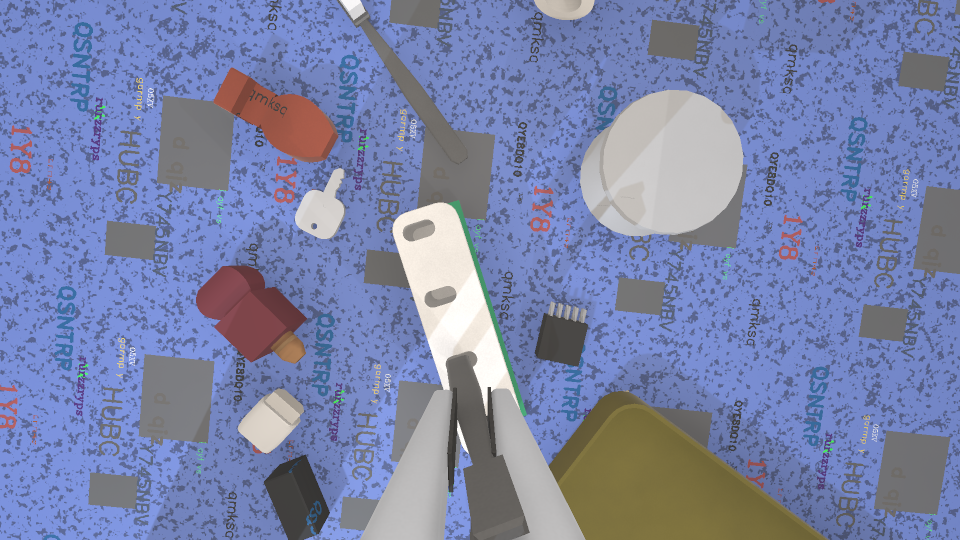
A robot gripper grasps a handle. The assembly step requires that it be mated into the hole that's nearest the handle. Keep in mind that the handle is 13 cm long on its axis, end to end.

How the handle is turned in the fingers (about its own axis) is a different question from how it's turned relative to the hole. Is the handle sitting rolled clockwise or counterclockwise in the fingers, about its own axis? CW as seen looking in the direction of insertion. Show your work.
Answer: Across its leading end, its midline runs from (450, 361) to (464, 357)
Square in the fingers, that would run from (450, 359) to (464, 359)
So it's rolled about 15° counterclockwise
=> Counterclockwise

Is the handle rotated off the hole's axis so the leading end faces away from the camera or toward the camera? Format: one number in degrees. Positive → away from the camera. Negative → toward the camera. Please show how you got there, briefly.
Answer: If it were straight, the handle would be seen about 16° from end-on
It's seen about 16° from end-on
Its tail end leans 16 - 16 = 0°
=> 0

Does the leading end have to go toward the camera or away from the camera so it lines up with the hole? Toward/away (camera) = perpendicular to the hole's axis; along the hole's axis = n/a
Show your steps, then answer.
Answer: Leading end at (457, 359), hole at (461, 361)
Gap along the axis ≈ 0.6 mm
Pushed straight in, it lands at (457, 359)
Its miss has a component of 2.2 px toward the camera
Scale that way ≈ 1.85 px/mm
Offset = 2.2 / 1.85 = 1.2 mm
=> Away

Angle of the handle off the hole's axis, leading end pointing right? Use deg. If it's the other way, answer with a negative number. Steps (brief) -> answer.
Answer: Leading end at (457, 359)
50 mm back along its center line: (465, 393)
If it were straight, that would be at (452, 393)
The difference has a component of 13.5 px right
At about 2.47 px/mm, that's 13.5 / 2.47 = 5.5 mm
Its tail end leans asin(5.5 / 50) = 6° that way, so its leading end points left
=> -6

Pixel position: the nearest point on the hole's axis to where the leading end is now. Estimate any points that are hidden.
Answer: (461, 362)
